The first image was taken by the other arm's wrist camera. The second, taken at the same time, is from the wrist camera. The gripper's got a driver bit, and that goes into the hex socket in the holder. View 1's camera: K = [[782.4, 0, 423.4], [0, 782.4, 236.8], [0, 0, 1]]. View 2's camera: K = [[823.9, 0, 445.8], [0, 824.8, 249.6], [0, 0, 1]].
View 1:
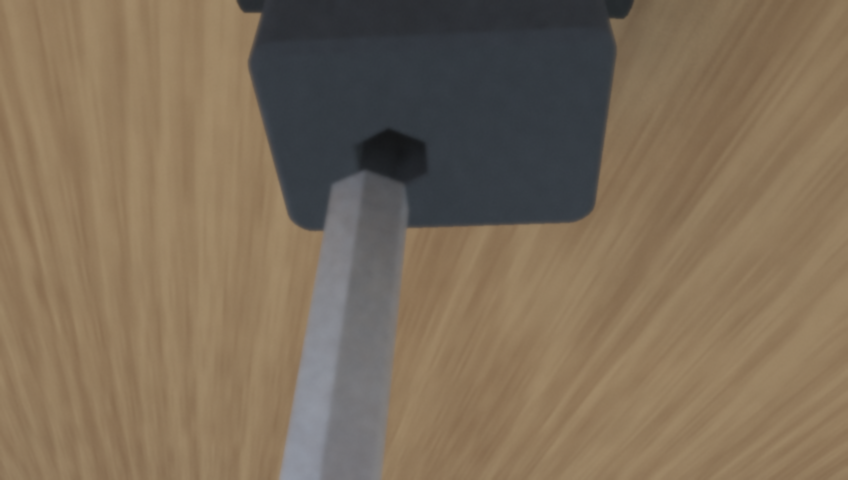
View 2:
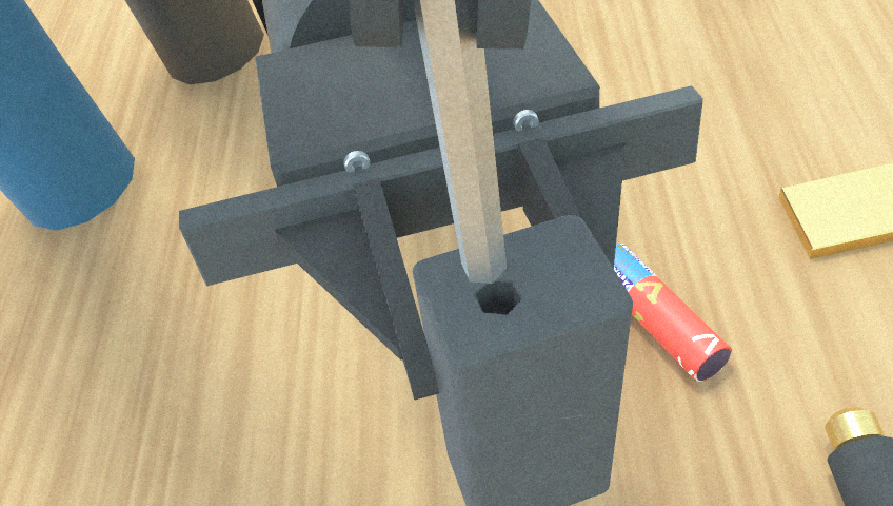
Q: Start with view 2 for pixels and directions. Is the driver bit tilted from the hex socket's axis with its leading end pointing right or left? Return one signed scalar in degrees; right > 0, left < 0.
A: 2

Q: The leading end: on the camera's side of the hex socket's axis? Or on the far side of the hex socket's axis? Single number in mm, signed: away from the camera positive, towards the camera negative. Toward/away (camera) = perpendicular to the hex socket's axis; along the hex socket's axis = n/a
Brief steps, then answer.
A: View 2: leading end at (484, 267), hex socket at (498, 296)
View 1: leading end at (371, 193), hex socket at (391, 160)
Let g be the gap along the axis, d the offset away from view 2's camera, and s the offset to the right in view 2
s ≈ -1.6 mm
In view 2 it looks 4.0 mm out along the axis: 0.61 g + 0.79 d + 0.01 s = 4.0
In view 1 it looks 2.6 mm out along the axis: 0.67 g - 0.74 d + 0.11 s = 2.6
Solving: g = 5.3 mm, d = 1.0 mm
=> 1.0

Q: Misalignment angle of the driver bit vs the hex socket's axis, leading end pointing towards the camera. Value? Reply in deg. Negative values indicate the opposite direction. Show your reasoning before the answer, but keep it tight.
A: If it were straight, the driver bit would be seen about 40° from end-on
It's seen about 33° from end-on
Its rear end leans 40 - 33 = 7° towards the camera, so its leading end points away from the camera
=> -7

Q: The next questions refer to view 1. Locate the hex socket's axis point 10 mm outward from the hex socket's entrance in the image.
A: (386, 253)

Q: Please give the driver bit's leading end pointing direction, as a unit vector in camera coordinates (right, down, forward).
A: [0.07, -0.81, 0.59]

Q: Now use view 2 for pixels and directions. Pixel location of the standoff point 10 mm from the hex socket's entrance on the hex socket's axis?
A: (494, 249)

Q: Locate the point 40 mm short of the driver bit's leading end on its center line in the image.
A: (451, 40)

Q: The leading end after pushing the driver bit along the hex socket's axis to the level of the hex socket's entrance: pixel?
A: (486, 291)

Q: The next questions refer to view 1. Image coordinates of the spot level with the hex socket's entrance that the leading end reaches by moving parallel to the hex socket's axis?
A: (375, 147)
